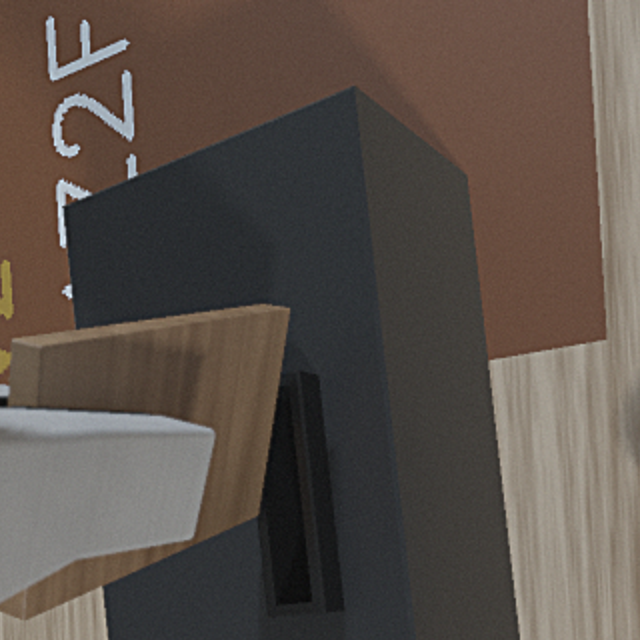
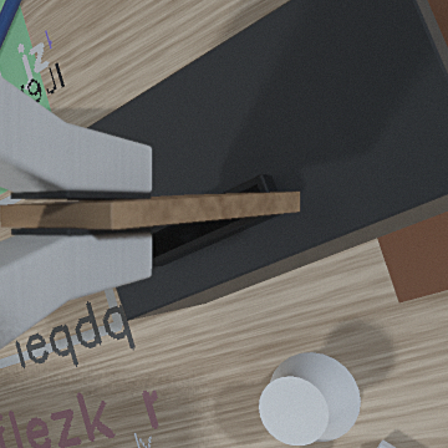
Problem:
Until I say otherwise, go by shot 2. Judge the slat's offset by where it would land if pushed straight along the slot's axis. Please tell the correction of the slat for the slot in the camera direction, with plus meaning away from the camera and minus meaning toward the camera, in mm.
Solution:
+11.1 mm
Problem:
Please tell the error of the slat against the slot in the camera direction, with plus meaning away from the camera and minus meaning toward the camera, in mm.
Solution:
-11.1 mm
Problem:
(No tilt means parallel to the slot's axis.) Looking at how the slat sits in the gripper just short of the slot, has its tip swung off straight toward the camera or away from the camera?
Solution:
Its tip has swung 12° toward the camera.
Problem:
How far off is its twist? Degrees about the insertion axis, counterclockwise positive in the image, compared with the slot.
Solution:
-23
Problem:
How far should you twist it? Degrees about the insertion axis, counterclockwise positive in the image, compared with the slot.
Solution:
+23
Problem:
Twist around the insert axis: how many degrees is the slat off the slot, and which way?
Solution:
23°, clockwise
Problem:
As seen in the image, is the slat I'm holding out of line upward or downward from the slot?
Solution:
upward
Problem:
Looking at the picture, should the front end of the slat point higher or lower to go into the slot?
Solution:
lower
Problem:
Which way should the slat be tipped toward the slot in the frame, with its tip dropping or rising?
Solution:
dropping
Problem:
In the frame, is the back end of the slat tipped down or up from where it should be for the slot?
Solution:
down
